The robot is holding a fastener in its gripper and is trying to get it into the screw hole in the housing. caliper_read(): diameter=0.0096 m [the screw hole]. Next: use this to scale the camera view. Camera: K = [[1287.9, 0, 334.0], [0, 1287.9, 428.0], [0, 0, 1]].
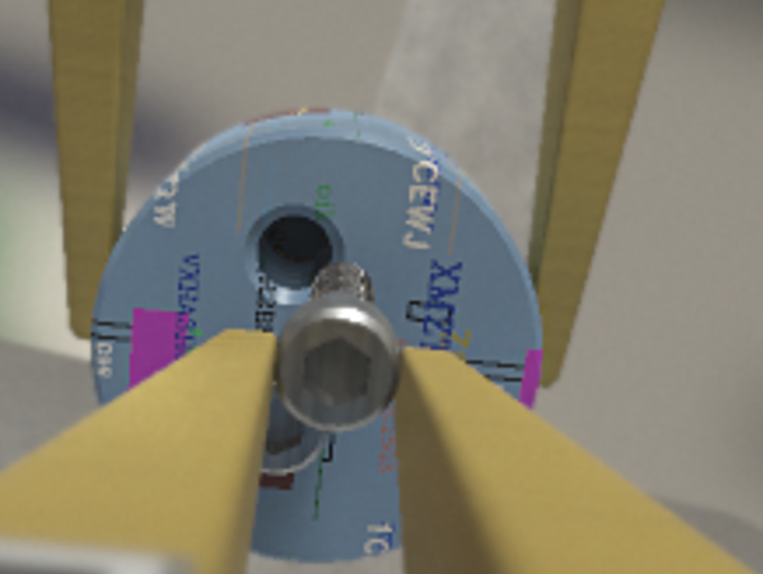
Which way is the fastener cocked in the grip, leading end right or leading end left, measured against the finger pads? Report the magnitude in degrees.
right, 1 deg
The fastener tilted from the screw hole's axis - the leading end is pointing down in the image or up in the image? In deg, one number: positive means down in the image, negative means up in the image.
2
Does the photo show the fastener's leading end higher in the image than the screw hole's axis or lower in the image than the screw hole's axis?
lower
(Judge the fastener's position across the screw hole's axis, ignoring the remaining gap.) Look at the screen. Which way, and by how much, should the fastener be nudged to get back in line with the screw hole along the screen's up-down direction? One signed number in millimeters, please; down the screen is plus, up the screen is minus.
-4.6 mm
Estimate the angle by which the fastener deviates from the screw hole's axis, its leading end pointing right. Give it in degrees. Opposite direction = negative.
1
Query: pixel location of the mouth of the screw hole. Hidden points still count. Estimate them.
(294, 255)
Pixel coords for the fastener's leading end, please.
(342, 292)
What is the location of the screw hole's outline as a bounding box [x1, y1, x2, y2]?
[256, 217, 332, 292]
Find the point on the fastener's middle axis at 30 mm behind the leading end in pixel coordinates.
(338, 348)
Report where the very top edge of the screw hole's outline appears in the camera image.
(293, 217)
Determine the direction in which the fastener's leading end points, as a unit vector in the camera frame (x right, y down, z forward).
[0.02, -0.29, 0.96]
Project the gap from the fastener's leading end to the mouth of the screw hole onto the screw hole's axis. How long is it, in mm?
Hard to tell when looking along the axis: about 0 to 9 mm. A side view would help.
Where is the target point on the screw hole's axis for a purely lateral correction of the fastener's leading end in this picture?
(294, 256)
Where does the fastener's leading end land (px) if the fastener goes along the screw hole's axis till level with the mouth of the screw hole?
(342, 291)
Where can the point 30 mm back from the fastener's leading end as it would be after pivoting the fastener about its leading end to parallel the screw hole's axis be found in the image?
(343, 358)
